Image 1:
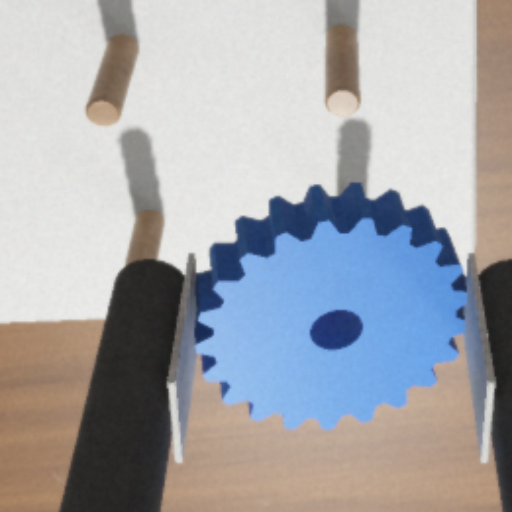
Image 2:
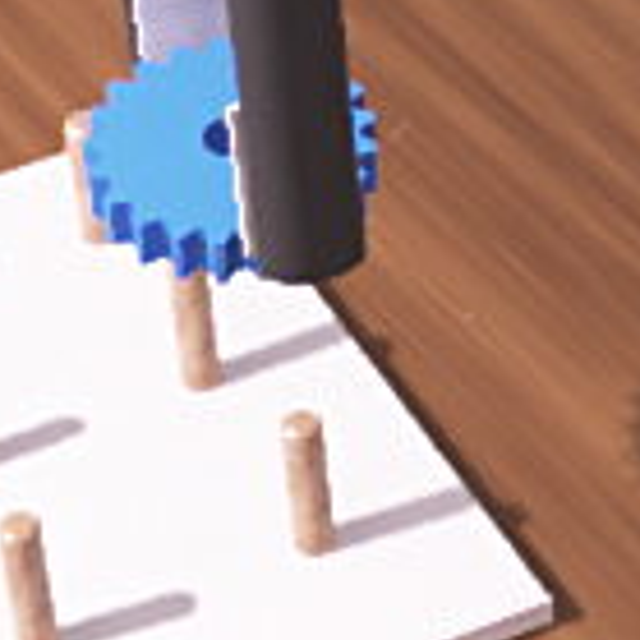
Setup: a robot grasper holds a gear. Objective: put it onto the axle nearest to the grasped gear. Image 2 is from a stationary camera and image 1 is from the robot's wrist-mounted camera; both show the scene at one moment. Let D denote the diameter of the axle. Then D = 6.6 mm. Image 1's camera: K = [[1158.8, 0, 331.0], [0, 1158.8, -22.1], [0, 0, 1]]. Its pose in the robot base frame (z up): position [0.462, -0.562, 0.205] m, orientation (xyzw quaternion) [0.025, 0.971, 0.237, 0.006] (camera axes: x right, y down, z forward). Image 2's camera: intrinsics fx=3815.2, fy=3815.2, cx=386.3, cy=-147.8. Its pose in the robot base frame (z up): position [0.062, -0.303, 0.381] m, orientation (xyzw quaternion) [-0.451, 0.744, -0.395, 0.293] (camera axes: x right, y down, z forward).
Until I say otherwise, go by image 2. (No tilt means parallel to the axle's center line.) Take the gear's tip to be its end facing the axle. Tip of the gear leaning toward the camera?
No

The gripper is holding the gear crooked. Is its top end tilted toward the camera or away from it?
toward

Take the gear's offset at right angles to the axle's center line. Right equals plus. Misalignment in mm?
-5.4 mm

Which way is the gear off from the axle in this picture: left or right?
left

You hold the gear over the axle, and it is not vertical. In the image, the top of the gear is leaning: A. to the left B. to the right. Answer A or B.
B

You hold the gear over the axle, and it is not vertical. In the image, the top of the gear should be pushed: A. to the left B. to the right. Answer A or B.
A

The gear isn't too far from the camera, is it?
Yes, it is.

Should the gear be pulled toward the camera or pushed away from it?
pulled

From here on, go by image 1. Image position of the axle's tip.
x=342, y=103

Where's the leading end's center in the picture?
x=327, y=290

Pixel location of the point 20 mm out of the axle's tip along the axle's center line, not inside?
x=343, y=170

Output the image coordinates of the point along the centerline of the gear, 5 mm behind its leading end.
x=332, y=314

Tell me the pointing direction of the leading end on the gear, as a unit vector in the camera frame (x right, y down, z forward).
[-0.17, -0.46, 0.87]

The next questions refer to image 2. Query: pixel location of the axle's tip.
x=300, y=420

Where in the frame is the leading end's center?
x=232, y=178

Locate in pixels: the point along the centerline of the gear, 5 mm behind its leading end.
x=230, y=152

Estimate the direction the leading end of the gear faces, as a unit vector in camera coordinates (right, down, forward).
[0.03, 0.76, 0.65]

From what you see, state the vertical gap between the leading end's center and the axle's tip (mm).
43.0

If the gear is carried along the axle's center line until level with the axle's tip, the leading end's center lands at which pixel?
x=262, y=420

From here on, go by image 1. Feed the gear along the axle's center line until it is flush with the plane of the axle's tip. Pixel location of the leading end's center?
x=328, y=125

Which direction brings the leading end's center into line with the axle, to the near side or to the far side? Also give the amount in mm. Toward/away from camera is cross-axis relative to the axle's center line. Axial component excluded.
4.8 mm to the near side

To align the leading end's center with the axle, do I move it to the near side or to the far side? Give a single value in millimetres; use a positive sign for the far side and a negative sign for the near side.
-4.8
